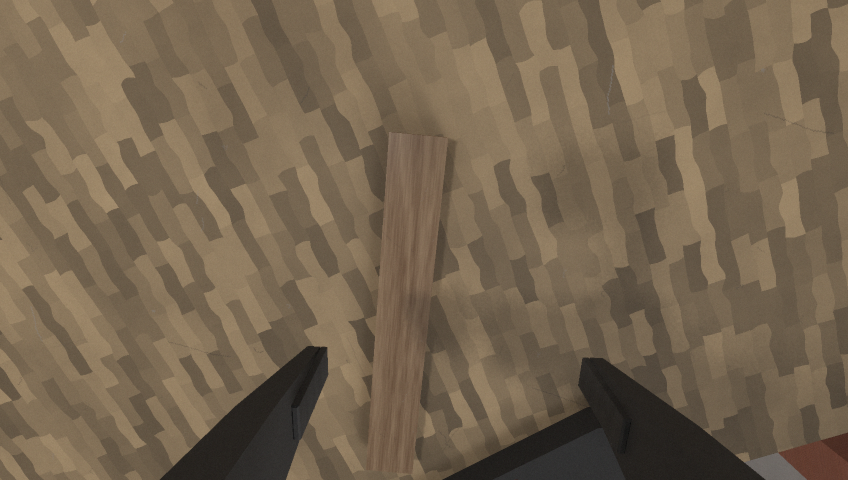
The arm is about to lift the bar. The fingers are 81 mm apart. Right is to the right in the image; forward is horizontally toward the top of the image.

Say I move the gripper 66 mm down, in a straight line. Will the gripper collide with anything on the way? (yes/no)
no

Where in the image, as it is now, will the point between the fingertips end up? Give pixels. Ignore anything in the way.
(446, 287)

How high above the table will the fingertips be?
31 mm

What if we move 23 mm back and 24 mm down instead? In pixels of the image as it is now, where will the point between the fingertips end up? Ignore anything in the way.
(448, 384)

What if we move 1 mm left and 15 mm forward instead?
(452, 323)
